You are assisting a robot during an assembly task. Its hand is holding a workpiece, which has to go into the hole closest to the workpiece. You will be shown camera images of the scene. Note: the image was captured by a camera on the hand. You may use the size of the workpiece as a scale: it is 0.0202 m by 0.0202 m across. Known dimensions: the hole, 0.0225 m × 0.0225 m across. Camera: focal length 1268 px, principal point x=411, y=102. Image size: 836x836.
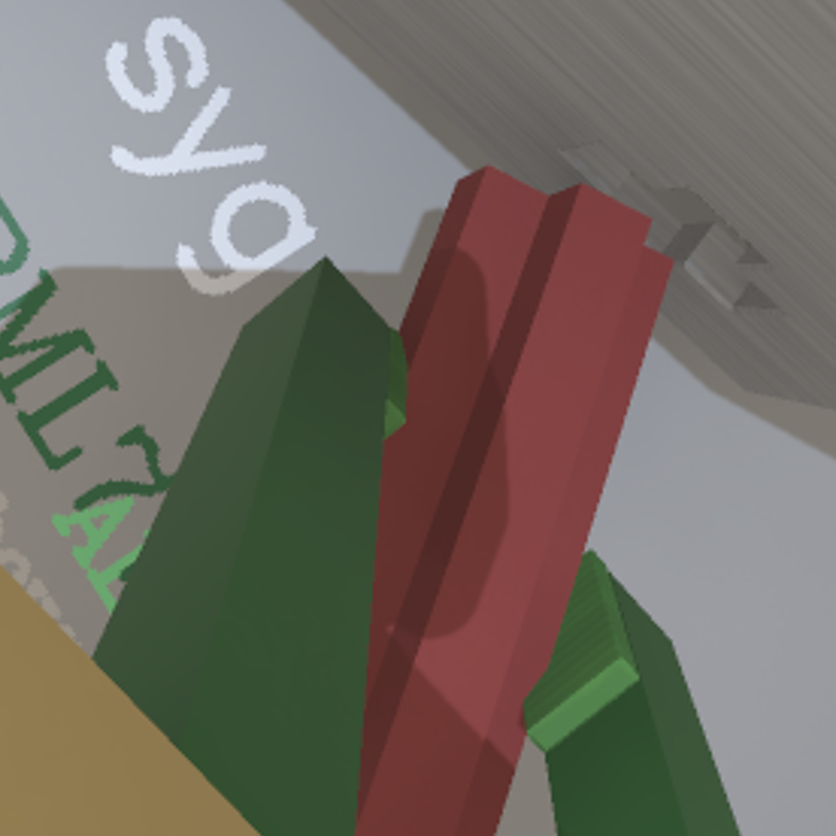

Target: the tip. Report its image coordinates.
x=564, y=219
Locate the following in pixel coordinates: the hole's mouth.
x=669, y=231
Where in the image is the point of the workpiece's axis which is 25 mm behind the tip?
x=474, y=477
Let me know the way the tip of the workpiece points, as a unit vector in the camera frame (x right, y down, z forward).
[0.36, -0.86, 0.37]
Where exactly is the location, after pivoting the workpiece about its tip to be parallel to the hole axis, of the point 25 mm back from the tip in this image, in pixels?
x=395, y=433
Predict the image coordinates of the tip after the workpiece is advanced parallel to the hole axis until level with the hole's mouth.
x=592, y=184
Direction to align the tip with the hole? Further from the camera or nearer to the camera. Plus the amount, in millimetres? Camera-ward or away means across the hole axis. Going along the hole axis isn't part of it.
3.0 mm nearer
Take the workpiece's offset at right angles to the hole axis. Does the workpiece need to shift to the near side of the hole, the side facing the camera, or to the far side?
near
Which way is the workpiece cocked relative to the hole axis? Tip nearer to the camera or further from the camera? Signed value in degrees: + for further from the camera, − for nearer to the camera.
4
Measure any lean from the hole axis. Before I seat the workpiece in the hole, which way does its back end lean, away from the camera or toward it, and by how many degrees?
Toward the camera, by 4 degrees.
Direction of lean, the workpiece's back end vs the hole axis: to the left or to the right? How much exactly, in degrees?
18° right
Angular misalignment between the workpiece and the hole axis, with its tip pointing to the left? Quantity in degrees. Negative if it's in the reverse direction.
18
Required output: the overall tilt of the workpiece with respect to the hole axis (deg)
18
